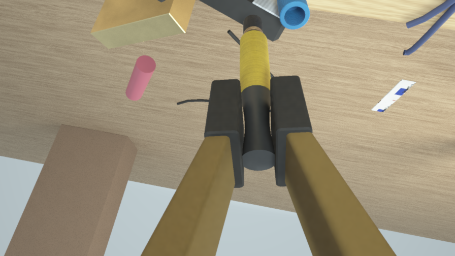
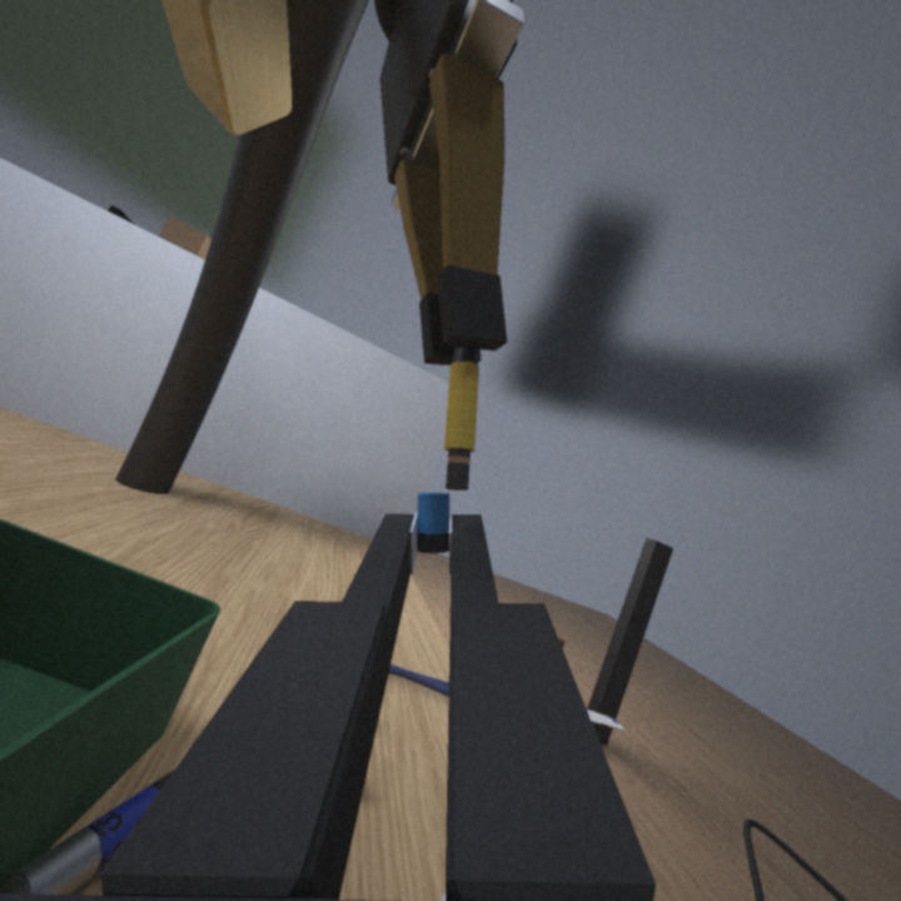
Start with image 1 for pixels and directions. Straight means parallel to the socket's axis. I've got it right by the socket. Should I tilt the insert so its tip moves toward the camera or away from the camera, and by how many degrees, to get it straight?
Tip away from the camera, 4°
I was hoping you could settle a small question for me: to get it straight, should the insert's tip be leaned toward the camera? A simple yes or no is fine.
No
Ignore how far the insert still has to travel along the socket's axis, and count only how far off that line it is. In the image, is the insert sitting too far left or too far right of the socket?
Left
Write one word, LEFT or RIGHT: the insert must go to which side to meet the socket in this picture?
RIGHT
